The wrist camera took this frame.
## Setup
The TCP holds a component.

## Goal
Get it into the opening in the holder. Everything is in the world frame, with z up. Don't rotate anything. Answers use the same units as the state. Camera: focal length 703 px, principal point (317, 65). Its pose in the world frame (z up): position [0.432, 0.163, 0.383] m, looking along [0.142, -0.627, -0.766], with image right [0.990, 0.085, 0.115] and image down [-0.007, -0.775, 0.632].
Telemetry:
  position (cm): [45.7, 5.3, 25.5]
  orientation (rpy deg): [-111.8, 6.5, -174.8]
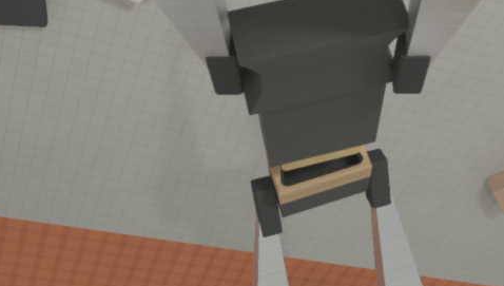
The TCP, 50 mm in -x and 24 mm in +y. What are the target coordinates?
[40.7, 7.7, 25.5]

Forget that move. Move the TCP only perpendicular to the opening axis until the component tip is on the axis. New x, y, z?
[45.7, 5.3, 25.5]
